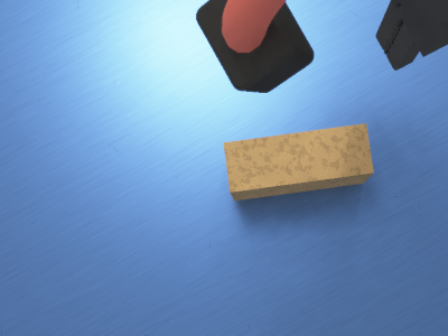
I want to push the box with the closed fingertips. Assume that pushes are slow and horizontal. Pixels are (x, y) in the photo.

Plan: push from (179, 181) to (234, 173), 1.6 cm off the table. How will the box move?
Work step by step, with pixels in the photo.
In the photo, it goes mostly right.
The center of mass is at (296, 164).
The push's line passes through the center of mass.
Pushing right, through the center of mass, slides it with almost no turn.
Answer: It slides along with almost no turn.
